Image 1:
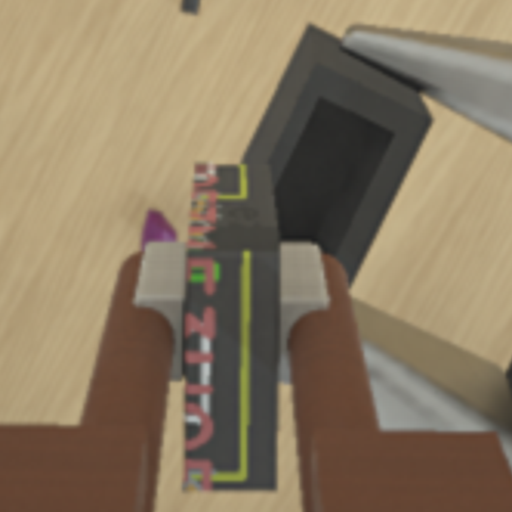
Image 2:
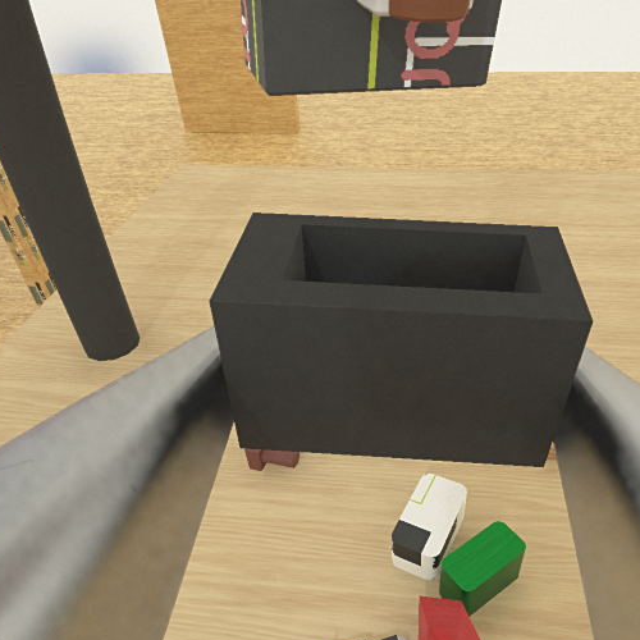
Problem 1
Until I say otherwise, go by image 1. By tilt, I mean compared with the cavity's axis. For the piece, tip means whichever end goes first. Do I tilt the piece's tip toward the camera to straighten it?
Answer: Yes.
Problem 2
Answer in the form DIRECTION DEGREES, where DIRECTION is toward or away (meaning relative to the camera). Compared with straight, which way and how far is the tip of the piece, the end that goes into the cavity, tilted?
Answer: away 2
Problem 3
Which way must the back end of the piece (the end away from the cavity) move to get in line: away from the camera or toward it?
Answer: Away from the camera
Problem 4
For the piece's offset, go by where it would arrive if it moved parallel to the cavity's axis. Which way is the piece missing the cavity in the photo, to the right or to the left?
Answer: It's missing it to the left.
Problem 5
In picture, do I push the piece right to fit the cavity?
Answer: Yes
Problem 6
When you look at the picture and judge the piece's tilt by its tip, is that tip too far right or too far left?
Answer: The tip is too far left.
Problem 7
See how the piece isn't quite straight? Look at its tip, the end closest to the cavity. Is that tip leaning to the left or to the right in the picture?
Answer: Left
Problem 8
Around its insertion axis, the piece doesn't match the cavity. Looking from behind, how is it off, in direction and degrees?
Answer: Counter-clockwise by 25°
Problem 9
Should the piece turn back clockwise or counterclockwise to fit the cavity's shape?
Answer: clockwise
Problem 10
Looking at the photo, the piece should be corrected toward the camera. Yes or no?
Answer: Yes
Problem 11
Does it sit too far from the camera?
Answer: Yes.
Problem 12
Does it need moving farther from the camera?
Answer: No.
